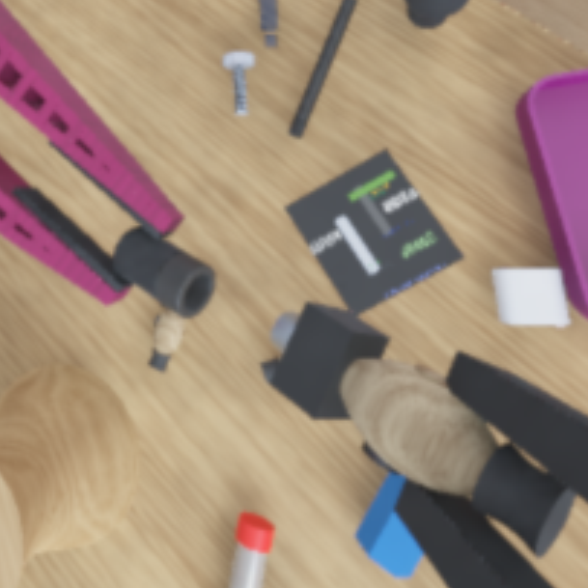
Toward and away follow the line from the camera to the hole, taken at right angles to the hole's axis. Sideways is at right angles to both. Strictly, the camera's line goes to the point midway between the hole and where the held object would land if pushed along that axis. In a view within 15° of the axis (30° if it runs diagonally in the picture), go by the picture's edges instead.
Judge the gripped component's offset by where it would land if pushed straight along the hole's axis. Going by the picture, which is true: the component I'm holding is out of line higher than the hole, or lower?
higher
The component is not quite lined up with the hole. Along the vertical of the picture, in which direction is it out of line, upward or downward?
Upward
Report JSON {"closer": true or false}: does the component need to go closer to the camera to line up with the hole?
{"closer": false}
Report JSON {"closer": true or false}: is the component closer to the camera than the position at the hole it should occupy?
{"closer": true}
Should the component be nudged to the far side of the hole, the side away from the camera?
Yes
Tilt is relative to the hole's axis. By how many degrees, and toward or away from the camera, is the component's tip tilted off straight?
4 degrees, away from the camera.
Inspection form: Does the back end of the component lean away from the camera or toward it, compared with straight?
The back end leans 4° toward the camera.
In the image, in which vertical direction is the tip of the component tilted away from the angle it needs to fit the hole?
Up
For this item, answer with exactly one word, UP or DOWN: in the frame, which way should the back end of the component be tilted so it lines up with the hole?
UP
